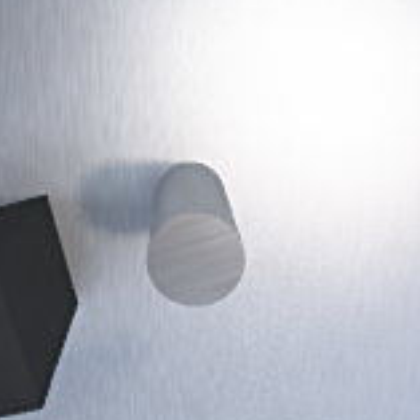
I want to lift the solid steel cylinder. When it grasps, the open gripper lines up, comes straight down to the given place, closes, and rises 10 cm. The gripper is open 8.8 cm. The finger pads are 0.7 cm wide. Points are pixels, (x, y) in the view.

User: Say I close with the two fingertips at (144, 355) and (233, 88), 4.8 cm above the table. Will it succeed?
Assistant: Yes.
